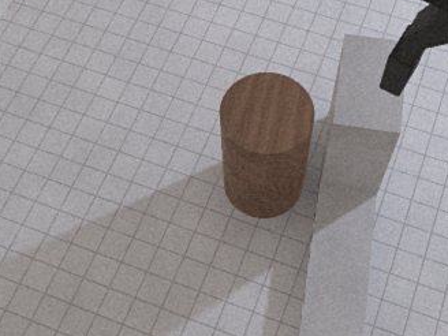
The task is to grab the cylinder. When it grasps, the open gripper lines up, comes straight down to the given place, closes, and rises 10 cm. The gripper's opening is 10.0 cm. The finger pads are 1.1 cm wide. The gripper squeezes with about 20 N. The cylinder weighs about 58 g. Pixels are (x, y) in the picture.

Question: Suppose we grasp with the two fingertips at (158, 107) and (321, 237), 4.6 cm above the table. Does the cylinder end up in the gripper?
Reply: No.
